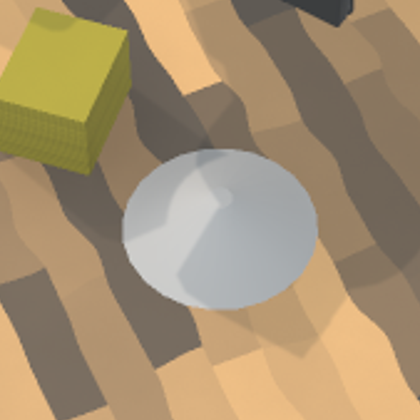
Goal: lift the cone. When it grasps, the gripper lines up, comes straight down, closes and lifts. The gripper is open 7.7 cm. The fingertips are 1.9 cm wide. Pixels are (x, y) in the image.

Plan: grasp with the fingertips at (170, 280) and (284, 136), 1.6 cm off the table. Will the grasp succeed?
No
